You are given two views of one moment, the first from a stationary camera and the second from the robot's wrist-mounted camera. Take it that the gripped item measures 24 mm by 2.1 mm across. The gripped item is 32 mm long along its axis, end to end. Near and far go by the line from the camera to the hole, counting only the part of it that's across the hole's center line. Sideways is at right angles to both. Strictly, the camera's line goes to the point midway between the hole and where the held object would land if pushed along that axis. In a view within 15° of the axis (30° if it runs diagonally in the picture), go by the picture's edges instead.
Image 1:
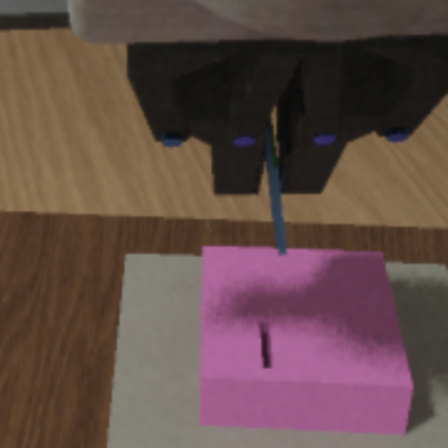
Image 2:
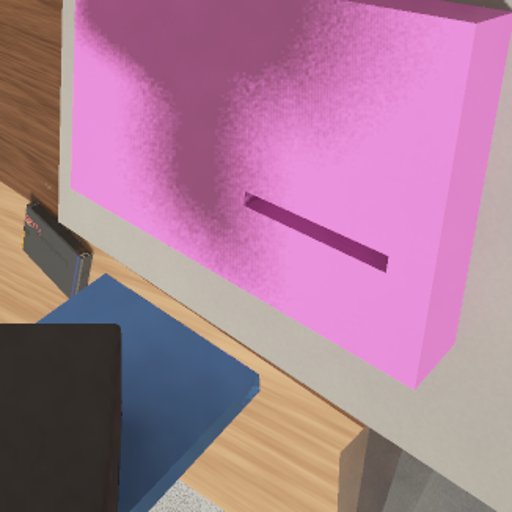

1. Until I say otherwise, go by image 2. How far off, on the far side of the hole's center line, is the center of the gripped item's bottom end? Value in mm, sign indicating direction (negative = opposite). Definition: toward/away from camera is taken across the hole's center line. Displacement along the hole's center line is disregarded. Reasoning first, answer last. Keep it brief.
Image 2: leading end at [175, 324], hole at [309, 228]
Image 1: leading end at [279, 234], hole at [266, 344]
Let g be the gap along the axis, d the offset away from image 2's camera, and s the offset downward in image 2
s ≈ 1.4 mm
In image 2 it looks 18.8 mm out along the axis: 0.64 g + 0.77 d - 0.01 s = 18.8
In image 1 it looks 0.3 mm across the axis (right is positive): -0.8 d - 0.6 s = 0.3
Solving: g = 31.1 mm, d = -1.4 mm
So: -1.4

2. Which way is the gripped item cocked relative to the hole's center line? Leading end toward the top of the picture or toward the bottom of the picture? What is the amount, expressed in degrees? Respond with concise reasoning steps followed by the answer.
Leading end at [175, 324]
10 mm back along its center line: [109, 380]
If it were straight, that would be at [109, 365]
The difference has a component of 13.5 px toward the bottom of the picture
At about 10.45 px/mm, that's 13.5 / 10.45 = 1.3 mm
Its back end leans asin(1.3 / 10) = 7° that way, so its leading end points toward the top of the picture
So: up, 7°

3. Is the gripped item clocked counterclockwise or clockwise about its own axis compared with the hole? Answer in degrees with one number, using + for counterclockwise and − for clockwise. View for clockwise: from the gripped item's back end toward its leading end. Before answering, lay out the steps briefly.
Across its leading end, its midline runs from [107, 278] to [261, 381]
Matched to the hole, that would run from [107, 276] to [261, 384]
So it's rolled about 2° counterclockwise
So: 2

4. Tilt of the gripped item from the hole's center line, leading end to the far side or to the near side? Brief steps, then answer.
If it were straight, the gripped item would be seen about 53° from end-on
It's seen about 62° from end-on
Its back end leans 62 - 53 = 9° to the far side, so its leading end points to the near side
So: near side

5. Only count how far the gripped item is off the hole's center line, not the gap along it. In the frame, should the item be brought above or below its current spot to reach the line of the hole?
Above
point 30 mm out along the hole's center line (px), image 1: [277, 236]
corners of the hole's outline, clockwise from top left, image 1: [259, 322], [269, 322], [273, 368], [262, 367]
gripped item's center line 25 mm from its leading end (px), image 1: [268, 136]
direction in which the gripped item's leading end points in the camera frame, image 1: [0.21, 0.80, 0.56]
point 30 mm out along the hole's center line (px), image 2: [171, 311]
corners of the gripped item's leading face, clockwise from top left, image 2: [106, 272], [260, 373], [261, 389], [108, 285]
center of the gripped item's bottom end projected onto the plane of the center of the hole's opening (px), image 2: [321, 233]
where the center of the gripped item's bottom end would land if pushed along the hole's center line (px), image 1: [267, 348]
